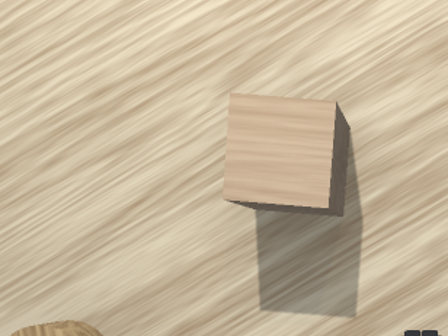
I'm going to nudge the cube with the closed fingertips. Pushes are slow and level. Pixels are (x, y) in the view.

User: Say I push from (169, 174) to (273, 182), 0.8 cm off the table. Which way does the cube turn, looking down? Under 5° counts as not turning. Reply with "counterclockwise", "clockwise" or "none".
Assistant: counterclockwise

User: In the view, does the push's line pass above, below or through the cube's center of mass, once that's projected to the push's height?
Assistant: Below it

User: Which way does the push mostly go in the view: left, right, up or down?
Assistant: right
